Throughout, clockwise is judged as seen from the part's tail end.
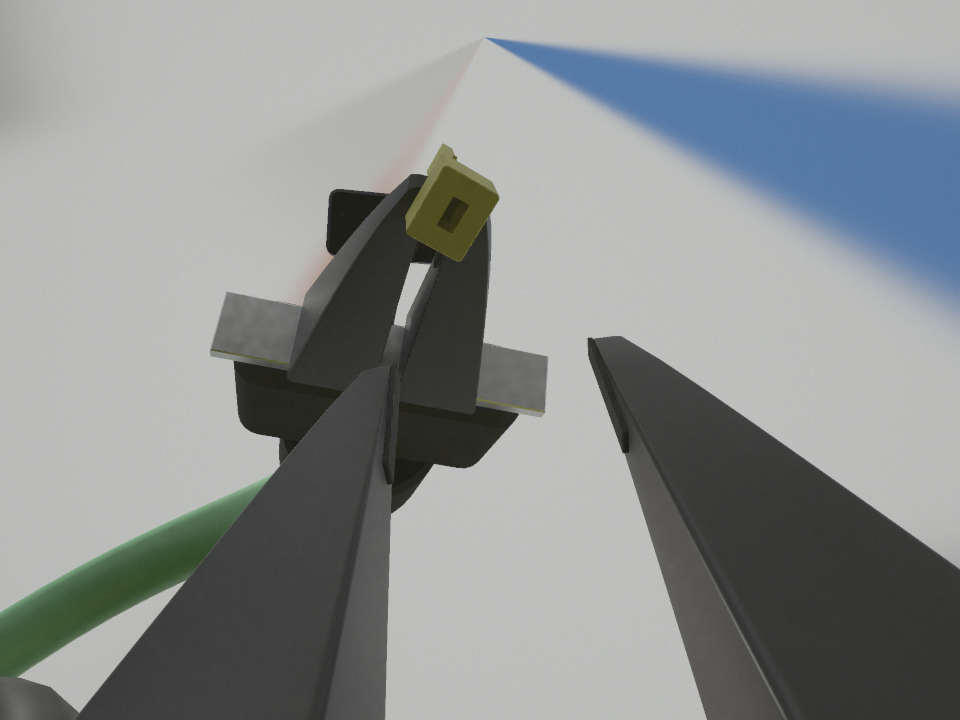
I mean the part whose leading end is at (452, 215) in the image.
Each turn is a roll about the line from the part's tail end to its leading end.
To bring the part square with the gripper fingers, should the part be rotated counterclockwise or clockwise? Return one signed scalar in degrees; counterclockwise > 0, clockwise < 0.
-16.6

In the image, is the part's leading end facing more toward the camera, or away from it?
toward
